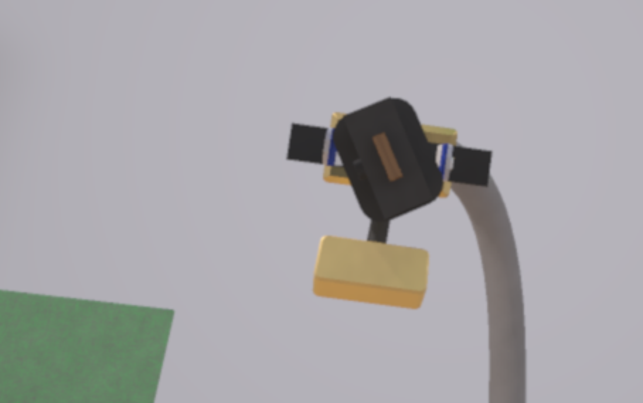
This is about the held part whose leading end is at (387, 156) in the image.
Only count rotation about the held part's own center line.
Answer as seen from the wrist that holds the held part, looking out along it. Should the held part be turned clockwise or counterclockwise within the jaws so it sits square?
counterclockwise

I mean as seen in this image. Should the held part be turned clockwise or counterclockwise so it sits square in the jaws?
clockwise

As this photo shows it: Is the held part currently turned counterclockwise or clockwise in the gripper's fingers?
counterclockwise
